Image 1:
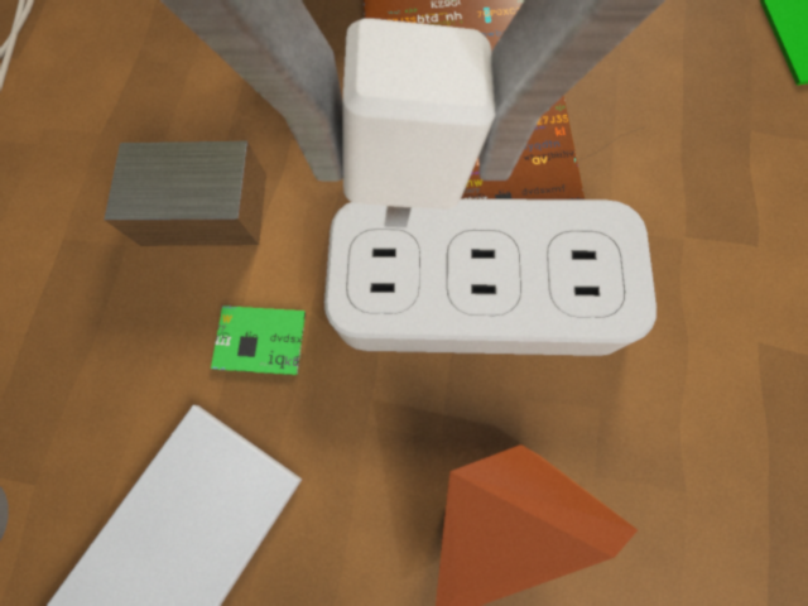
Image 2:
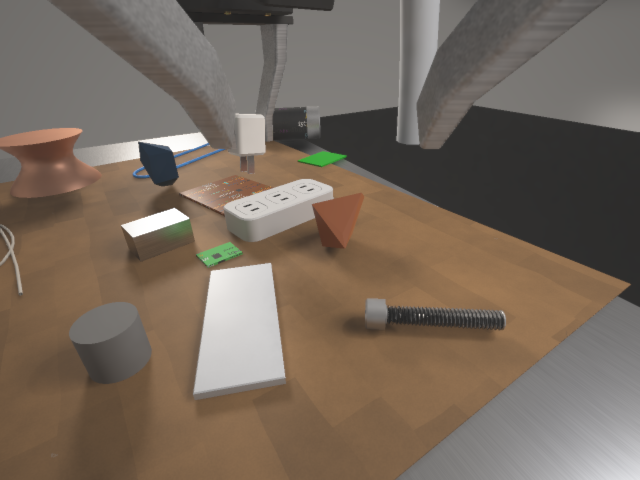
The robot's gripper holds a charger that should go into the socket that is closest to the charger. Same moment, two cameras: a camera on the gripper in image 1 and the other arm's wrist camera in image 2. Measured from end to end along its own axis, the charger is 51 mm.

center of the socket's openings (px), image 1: (383, 270)
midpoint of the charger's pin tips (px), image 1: (395, 205)
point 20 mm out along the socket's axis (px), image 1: (378, 246)
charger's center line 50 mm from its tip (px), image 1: (421, 64)
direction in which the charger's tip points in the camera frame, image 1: [-0.11, 0.34, 0.93]
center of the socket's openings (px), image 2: (251, 207)
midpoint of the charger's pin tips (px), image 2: (247, 172)
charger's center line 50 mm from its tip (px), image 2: (245, 115)
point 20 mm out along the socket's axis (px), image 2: (248, 187)
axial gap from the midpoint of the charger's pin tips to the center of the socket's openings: 0.0306 m
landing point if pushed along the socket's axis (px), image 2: (251, 203)
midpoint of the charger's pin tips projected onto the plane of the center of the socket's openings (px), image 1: (400, 248)
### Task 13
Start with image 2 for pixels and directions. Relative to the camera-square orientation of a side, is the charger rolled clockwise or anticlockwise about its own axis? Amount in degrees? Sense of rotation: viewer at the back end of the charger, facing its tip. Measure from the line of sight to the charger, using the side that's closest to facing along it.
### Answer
Can't tell exactly from this view: somewhere between 17° anticlockwise and 47° anticlockwise. I'd look again from closer, or from another side.
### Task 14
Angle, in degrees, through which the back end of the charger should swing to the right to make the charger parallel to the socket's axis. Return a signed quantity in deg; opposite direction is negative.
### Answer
-6
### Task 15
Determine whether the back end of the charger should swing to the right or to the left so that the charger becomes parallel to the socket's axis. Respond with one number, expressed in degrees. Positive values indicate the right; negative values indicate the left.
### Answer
-6
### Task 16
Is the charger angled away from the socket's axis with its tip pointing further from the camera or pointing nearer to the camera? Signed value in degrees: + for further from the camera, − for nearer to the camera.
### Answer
-7
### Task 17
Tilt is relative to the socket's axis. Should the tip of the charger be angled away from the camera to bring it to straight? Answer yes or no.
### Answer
yes
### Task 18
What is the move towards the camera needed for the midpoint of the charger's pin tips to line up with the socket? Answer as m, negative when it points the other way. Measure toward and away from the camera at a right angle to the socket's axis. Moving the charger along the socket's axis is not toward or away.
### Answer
0.0096
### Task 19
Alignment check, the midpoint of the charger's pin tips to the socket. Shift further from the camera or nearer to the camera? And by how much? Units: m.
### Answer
nearer, 0.0096 m
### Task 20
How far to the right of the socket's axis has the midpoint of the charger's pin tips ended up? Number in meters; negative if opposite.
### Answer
0.0011
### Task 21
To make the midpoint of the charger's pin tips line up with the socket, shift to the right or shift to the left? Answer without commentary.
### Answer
left
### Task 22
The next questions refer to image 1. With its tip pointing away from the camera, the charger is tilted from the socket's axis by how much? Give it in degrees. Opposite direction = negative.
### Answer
-2
